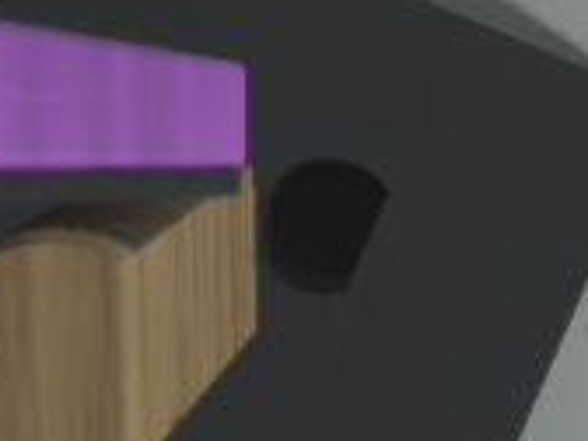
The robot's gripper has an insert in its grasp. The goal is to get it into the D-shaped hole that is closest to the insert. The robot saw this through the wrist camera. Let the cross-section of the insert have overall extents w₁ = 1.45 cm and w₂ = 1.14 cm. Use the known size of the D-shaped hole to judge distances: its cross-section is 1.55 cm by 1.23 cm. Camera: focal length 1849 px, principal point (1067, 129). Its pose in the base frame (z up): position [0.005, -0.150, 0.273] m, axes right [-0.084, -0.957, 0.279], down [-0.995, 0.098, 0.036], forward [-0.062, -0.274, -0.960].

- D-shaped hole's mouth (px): (327, 227)
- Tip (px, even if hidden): (194, 248)
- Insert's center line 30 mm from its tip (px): (78, 343)
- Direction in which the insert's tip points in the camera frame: [-0.24, -0.11, 0.96]
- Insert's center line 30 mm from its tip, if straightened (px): (101, 300)
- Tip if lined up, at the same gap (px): (212, 321)
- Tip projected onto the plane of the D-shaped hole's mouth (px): (315, 180)
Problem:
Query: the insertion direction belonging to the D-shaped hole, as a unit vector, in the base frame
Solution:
[0.00, 0.00, -1.00]
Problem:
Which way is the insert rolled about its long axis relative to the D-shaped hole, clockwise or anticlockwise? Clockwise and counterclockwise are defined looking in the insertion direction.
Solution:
Anticlockwise
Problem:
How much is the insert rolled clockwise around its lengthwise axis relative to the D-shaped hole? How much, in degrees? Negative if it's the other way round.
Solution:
-23
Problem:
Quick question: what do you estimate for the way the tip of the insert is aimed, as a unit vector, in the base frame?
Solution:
[0.07, -0.05, -1.00]
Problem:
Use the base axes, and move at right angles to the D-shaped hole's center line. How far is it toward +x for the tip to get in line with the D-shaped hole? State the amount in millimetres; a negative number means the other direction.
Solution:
-5.3
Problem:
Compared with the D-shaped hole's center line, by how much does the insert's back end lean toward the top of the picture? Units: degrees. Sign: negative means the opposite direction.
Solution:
-5
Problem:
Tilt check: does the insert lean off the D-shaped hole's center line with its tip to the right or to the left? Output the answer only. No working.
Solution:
Right
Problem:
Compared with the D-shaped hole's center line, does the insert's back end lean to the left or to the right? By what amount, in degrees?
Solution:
Left, 2°
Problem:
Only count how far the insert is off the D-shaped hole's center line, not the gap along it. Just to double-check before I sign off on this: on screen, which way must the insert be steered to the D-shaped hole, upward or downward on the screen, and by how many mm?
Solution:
Downward, 5.3 mm
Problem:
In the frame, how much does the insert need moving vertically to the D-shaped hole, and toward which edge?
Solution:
5.3 mm, toward the bottom edge
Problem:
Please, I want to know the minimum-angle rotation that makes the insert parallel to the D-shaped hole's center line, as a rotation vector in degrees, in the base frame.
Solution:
[3, 4, 0]
